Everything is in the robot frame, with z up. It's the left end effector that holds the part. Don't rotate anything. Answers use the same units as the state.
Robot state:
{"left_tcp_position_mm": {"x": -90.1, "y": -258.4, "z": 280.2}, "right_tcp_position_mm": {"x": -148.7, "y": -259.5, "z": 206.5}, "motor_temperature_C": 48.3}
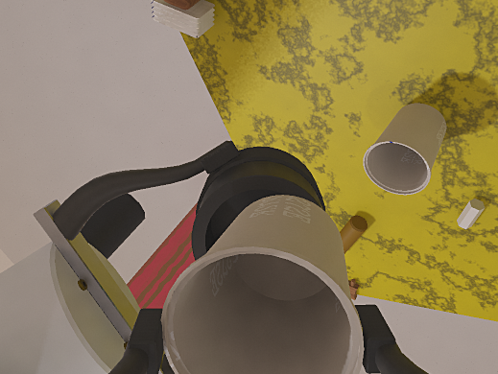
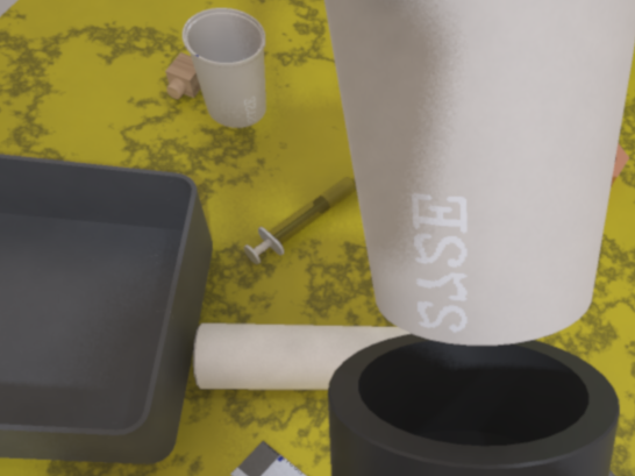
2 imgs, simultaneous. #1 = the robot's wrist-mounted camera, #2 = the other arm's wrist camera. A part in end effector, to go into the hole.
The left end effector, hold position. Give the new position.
{"x": -90.1, "y": -258.4, "z": 280.2}
